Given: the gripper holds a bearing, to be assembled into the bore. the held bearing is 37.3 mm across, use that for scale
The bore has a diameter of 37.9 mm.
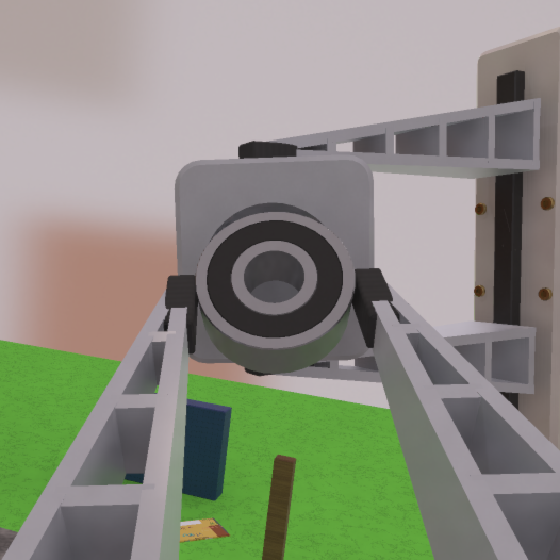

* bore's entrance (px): (271, 273)
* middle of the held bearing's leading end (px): (274, 304)
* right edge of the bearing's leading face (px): (349, 303)
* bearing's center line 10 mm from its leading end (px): (274, 285)
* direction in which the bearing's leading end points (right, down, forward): [0.09, 0.45, 0.89]
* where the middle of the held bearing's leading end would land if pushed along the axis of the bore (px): (272, 301)
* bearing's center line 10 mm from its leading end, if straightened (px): (276, 308)

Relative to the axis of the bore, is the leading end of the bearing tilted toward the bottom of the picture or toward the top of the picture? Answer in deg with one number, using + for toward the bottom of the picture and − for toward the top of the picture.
33

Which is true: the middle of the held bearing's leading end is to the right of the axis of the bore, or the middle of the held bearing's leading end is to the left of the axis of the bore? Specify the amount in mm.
0 mm

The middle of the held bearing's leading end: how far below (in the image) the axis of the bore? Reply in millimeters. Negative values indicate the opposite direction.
7

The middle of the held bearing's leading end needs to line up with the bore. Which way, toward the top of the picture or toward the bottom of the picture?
up
